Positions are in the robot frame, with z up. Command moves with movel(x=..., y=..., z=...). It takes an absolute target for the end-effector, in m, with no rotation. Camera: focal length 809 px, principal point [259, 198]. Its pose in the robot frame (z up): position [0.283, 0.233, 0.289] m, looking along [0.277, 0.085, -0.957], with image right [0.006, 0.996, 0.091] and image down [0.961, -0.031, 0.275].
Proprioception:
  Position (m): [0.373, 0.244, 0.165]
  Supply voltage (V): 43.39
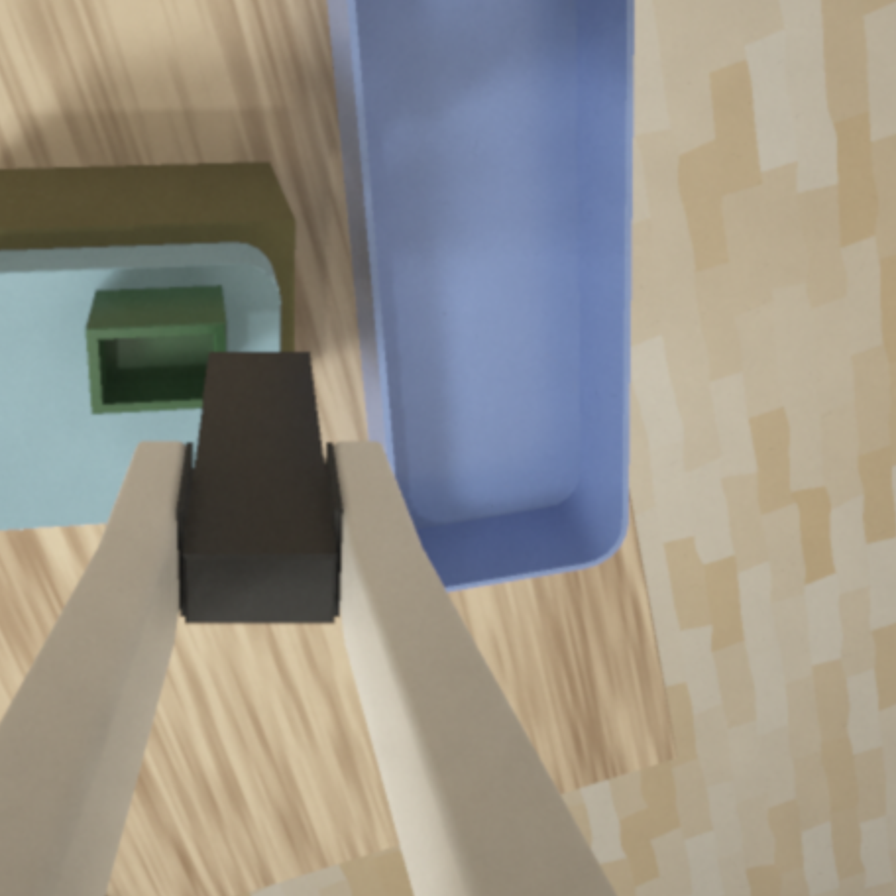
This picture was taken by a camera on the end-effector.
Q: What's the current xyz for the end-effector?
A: [0.373, 0.244, 0.165]
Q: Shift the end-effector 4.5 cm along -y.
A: movel(x=0.373, y=0.199, z=0.165)
